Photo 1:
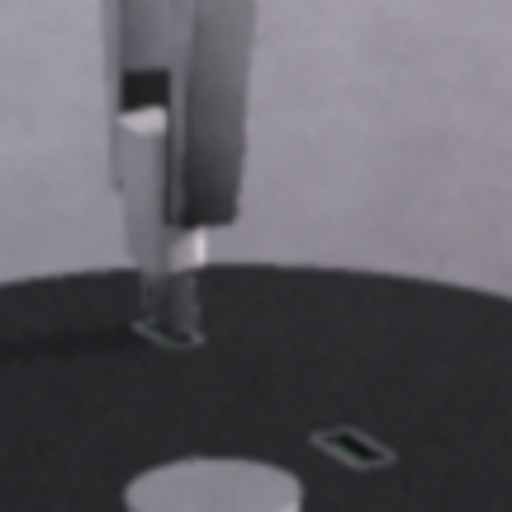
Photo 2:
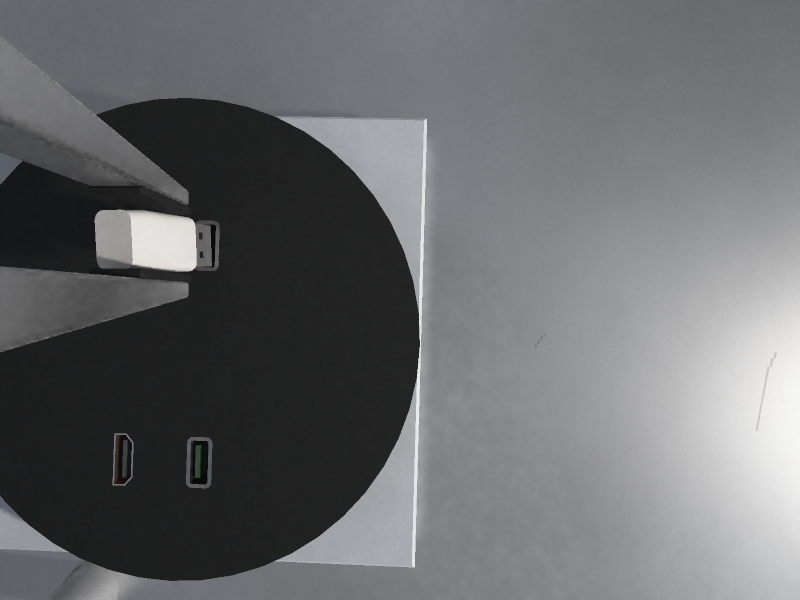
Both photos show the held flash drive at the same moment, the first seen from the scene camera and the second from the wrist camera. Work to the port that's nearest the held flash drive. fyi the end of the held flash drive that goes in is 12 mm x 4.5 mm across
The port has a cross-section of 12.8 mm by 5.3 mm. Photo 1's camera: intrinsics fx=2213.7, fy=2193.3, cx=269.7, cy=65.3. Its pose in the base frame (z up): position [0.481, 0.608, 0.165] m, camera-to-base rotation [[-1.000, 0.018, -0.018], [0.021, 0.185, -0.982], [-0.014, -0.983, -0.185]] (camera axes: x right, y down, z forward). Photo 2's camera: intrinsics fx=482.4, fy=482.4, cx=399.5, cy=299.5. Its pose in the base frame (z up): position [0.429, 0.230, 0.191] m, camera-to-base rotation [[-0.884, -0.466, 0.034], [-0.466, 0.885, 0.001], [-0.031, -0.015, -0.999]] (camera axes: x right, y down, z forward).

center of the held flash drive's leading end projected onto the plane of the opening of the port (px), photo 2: (207, 247)
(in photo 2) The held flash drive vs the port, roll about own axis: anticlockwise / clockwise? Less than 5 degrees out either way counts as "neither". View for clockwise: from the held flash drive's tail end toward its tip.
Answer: neither
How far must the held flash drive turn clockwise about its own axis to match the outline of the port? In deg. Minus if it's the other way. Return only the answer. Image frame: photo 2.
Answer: +2
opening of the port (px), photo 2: (206, 245)
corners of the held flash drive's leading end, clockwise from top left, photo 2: (196, 225), (210, 225), (212, 266), (198, 266)
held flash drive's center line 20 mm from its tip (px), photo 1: (161, 216)
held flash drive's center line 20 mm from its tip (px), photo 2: (162, 243)
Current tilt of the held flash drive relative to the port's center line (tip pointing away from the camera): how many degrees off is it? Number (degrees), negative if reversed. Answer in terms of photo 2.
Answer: -4
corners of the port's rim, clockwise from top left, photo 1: (139, 325), (167, 321), (198, 340), (170, 345)
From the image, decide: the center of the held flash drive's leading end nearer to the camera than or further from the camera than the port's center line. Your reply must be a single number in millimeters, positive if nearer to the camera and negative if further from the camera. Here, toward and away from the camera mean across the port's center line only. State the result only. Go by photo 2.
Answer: +0.2
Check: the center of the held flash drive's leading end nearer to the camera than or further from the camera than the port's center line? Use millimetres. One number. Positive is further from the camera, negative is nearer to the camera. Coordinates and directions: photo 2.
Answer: -0.2
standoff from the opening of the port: 1.8 mm
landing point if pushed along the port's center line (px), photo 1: (170, 333)
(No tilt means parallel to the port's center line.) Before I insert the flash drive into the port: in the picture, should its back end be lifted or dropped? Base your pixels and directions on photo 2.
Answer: Lifted
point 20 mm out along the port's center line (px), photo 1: (166, 221)
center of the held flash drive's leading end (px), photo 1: (170, 323)
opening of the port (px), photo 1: (169, 333)
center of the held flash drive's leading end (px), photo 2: (204, 246)
